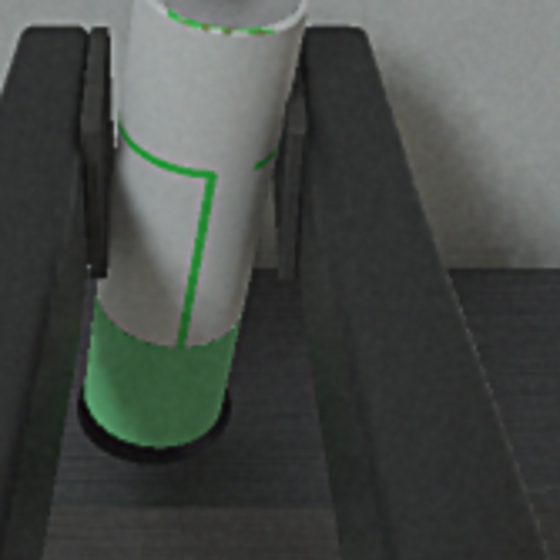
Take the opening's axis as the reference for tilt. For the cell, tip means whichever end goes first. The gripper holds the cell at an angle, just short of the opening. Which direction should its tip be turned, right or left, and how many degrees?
Right, 8 degrees
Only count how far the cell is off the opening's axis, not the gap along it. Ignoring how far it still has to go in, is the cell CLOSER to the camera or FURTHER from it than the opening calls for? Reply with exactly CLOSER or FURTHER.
CLOSER
